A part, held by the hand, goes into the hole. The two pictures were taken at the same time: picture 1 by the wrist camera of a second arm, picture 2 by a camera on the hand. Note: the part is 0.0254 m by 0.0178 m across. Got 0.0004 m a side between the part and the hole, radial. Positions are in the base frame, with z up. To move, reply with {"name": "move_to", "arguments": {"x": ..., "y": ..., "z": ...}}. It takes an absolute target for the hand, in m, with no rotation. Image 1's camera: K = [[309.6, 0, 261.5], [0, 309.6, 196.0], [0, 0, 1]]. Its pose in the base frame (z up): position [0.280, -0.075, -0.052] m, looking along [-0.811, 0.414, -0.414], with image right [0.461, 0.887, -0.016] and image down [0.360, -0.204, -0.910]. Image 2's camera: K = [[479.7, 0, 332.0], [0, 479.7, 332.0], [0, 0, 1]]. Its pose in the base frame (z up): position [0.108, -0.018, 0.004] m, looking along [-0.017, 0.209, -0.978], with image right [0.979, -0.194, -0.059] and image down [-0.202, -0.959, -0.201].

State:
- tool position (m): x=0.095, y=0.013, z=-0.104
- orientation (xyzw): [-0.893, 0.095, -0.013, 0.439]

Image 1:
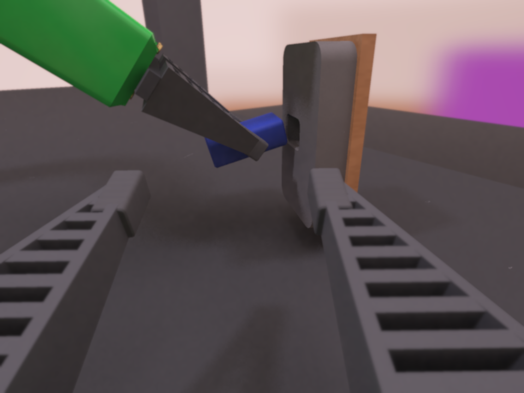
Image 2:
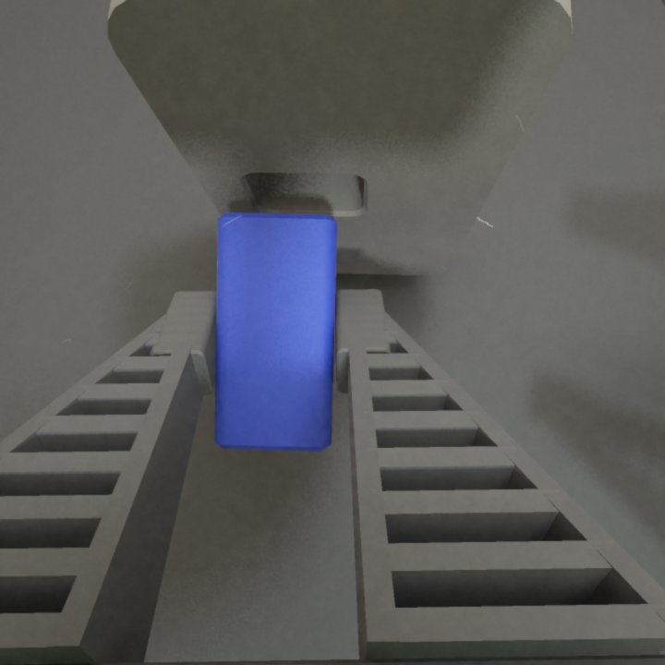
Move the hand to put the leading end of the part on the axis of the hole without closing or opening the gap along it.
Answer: {"name": "move_to", "arguments": {"x": 0.100, "y": 0.012, "z": -0.106}}
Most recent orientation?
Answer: [-0.893, 0.095, -0.013, 0.439]
